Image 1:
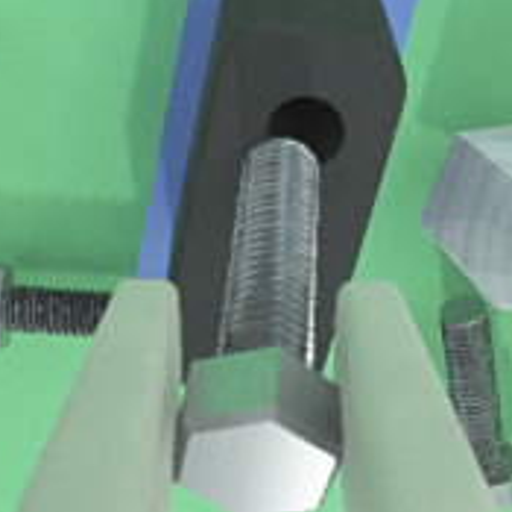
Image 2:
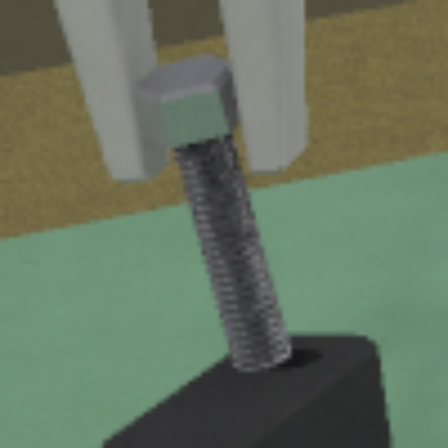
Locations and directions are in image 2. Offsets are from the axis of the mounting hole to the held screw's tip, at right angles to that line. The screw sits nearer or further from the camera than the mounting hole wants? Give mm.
Nearer, 3 mm.

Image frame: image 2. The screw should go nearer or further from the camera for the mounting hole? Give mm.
Further, 3 mm.

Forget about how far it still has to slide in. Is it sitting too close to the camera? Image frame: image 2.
Yes

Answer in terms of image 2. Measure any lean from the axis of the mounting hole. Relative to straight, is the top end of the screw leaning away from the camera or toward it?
It leans 6 degrees toward the camera.

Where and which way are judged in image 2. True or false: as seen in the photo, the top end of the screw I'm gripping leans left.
True

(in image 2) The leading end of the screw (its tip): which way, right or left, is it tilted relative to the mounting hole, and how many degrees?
Right, 6°

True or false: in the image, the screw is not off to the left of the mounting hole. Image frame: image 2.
False
